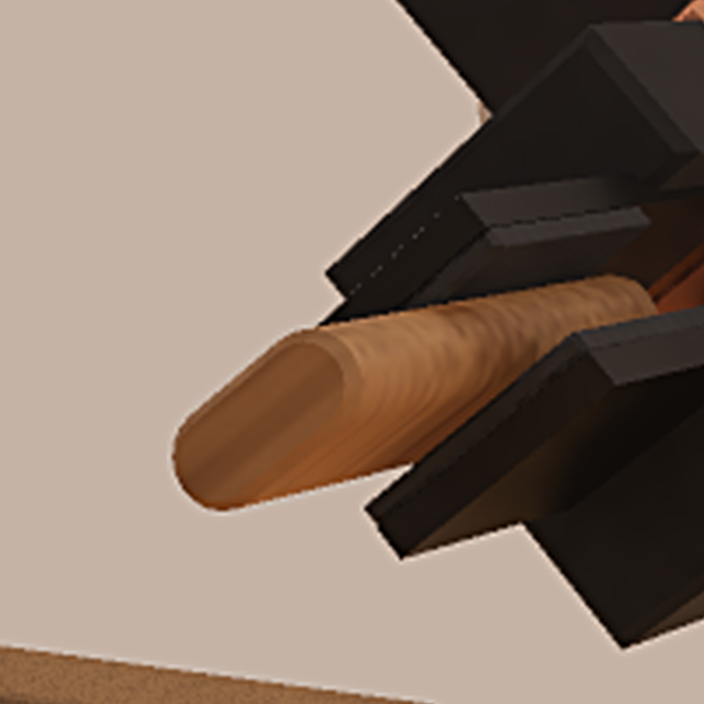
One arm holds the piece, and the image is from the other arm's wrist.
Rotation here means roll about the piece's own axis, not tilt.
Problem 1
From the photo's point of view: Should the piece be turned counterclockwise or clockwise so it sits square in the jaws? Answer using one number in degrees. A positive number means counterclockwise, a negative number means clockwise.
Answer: 3
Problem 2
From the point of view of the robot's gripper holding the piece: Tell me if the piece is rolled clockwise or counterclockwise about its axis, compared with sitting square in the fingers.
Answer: Counterclockwise
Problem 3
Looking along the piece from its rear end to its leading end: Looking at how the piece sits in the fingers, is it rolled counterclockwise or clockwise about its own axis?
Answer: Counterclockwise
